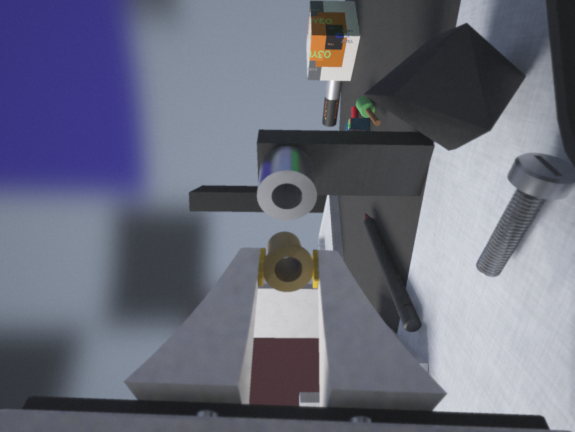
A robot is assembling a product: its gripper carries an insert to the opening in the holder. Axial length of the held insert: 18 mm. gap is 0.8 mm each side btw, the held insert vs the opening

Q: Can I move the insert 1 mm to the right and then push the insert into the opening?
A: No. Tilt the insert's tail end 5.3 degrees to the left and 17.1 degrees further from the camera, pivoting on its leading end. Then make that move, and push it straight in.

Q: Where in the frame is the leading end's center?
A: (283, 247)

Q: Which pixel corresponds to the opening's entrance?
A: (286, 196)

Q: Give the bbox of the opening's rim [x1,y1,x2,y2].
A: [271, 183, 302, 209]

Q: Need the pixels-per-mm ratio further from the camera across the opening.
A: 1.7

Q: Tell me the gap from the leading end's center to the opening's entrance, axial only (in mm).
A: 36 mm

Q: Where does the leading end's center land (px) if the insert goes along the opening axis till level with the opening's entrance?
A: (284, 196)

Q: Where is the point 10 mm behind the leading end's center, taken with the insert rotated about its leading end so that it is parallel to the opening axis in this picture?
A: (283, 265)
